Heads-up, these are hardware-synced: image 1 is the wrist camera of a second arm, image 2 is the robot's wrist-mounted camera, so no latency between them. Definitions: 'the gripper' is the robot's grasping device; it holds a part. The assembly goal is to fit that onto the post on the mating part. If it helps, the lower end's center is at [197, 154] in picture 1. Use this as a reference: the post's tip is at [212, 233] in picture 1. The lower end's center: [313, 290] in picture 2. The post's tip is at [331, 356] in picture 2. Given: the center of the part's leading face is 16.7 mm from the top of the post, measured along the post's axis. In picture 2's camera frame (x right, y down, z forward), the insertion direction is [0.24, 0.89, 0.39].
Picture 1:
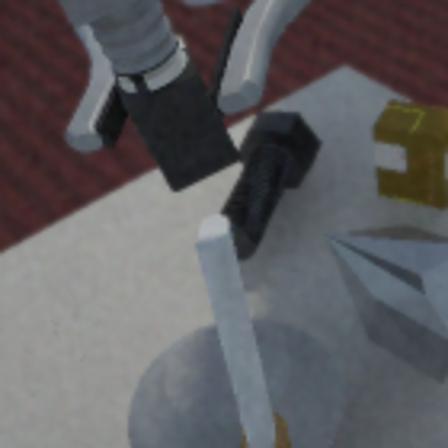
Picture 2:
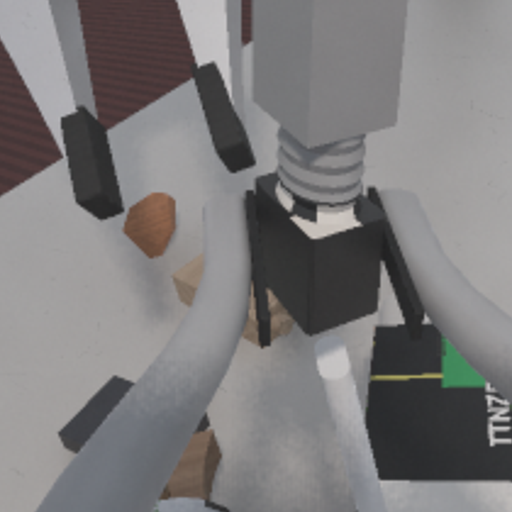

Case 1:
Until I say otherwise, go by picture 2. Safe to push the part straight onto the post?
Not yet. Tilt the part's back end 14 degrees left and 3 degrees away from the camera, pivoting on its lower end. Roll it 23 degrees clockwise, as seen from its back end. Shift the part 2.8 mm away from the camera. Then guide it straight on.

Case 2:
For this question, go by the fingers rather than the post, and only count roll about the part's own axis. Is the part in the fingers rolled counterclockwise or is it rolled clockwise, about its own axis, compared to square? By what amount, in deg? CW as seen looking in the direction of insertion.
Counterclockwise, 23 degrees

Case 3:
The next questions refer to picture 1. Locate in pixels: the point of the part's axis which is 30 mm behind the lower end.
[120, 6]

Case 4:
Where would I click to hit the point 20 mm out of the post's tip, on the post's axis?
[191, 149]

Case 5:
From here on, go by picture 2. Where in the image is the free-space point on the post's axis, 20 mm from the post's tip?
[307, 264]

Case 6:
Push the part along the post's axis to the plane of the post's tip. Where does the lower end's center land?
[334, 368]

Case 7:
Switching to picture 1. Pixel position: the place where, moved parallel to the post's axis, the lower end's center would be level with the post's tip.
[214, 223]

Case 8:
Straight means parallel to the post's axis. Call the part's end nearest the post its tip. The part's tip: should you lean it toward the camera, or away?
away

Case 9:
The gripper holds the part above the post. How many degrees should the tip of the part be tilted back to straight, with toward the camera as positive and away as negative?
-7°
